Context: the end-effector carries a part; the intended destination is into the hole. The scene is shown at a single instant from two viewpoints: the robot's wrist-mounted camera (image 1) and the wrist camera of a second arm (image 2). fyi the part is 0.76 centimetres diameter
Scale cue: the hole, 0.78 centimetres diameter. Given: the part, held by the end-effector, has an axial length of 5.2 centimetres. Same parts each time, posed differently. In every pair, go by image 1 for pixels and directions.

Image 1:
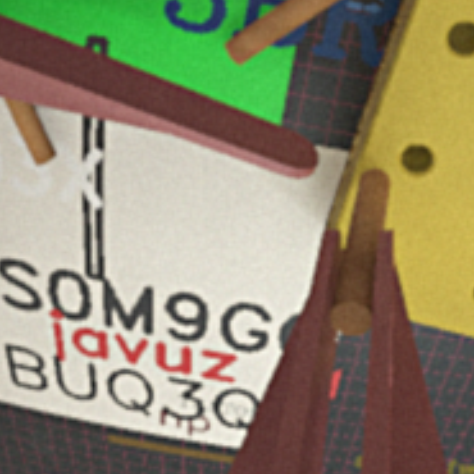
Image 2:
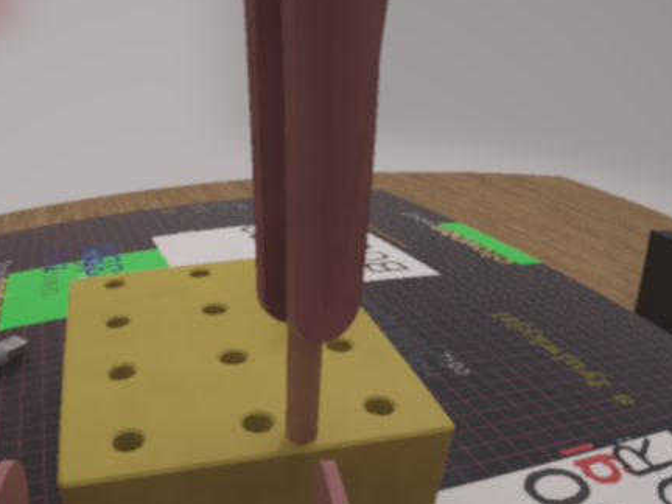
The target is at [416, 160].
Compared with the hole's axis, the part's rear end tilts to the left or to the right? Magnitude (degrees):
2° left
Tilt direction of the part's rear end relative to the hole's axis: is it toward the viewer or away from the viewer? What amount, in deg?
2° toward
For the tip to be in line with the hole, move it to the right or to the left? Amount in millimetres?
9.7 mm right

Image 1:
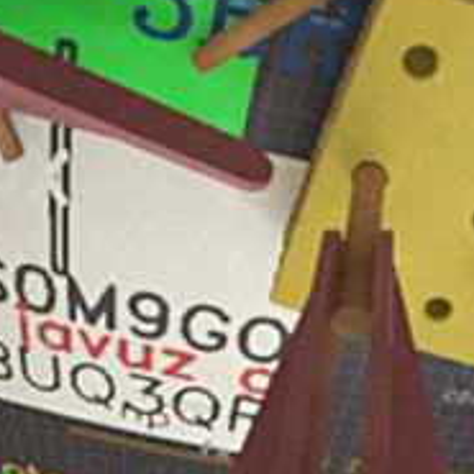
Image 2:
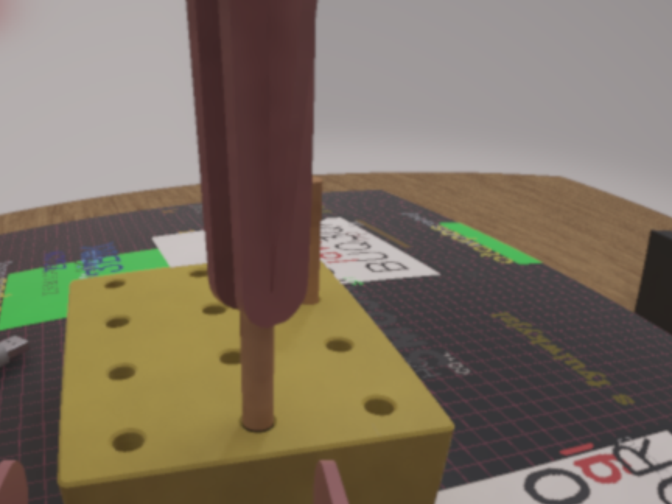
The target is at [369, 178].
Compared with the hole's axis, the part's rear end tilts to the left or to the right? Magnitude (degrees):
0°
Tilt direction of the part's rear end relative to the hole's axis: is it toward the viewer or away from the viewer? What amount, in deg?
0°
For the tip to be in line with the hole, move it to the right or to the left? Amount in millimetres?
0.0 mm

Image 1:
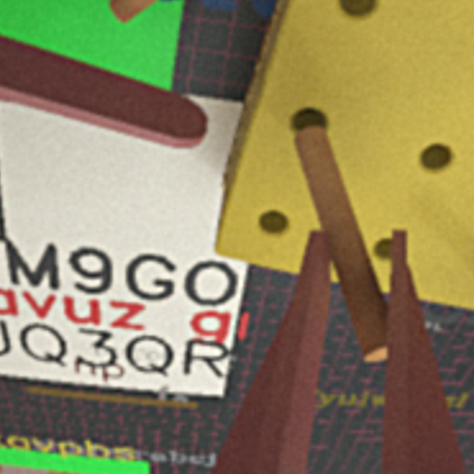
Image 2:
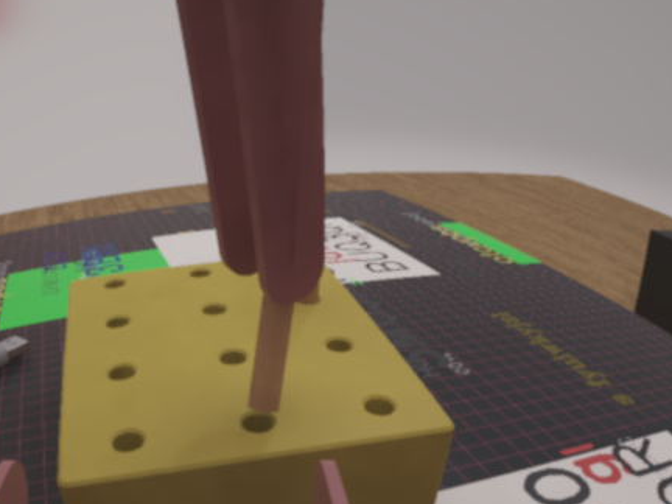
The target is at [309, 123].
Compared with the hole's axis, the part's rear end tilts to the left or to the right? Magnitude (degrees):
16° right
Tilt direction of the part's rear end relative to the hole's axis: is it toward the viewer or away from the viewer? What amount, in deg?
19° away
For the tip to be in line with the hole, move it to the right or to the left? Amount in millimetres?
0.2 mm left
